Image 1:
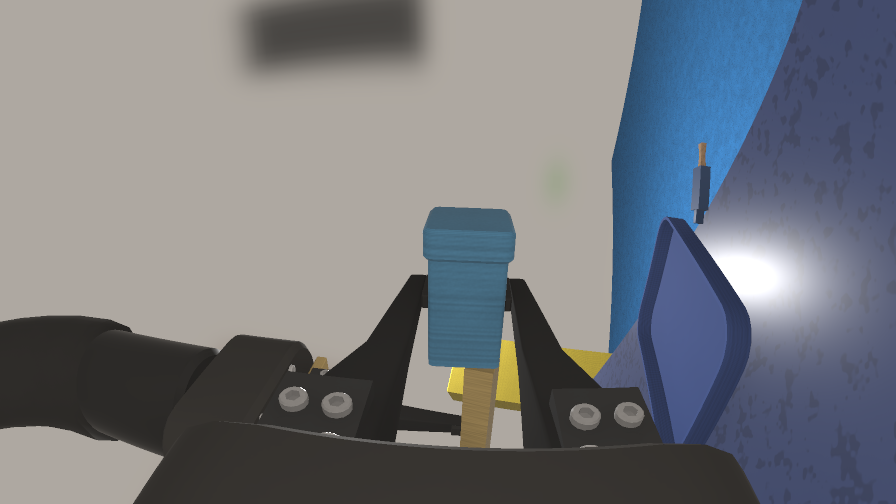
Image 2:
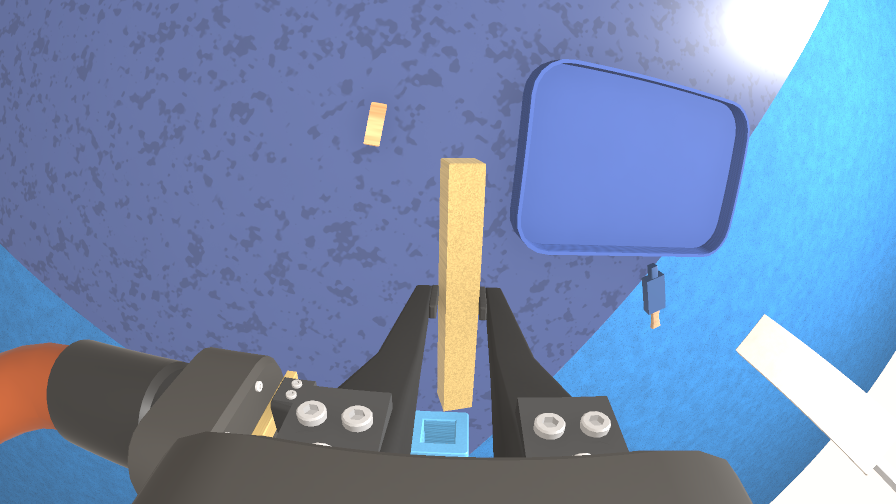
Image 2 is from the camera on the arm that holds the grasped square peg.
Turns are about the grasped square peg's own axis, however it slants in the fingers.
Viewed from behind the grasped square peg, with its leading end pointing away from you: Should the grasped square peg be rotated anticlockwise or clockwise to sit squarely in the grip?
clockwise
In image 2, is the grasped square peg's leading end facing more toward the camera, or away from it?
away
